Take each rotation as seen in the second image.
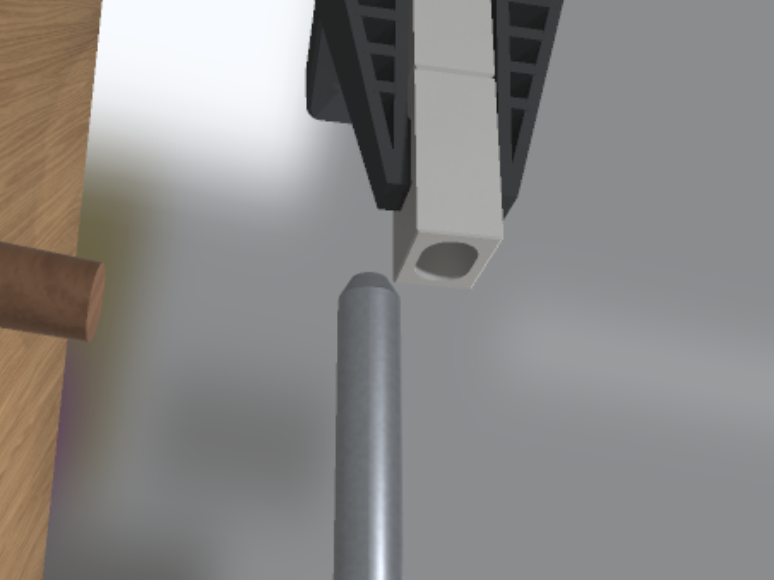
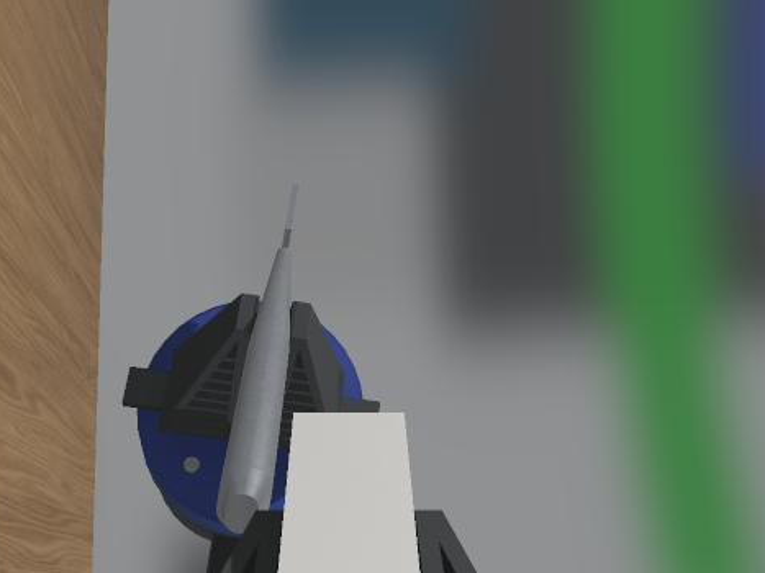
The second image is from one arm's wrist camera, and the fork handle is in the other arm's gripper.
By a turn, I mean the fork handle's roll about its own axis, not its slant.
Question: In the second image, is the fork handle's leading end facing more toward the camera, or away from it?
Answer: toward
